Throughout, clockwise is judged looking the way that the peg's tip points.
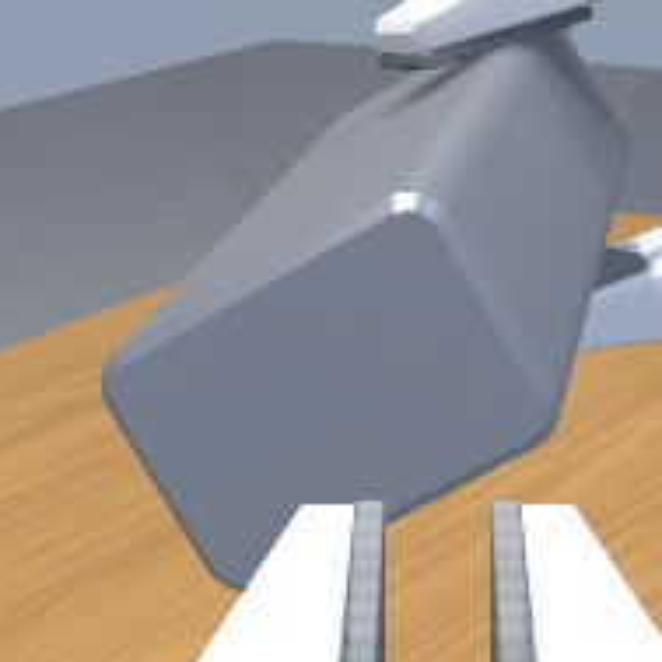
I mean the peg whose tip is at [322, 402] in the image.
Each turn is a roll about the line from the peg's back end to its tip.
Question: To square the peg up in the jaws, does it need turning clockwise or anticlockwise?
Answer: anticlockwise
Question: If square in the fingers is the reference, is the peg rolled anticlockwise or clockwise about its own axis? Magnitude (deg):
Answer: clockwise, 19°
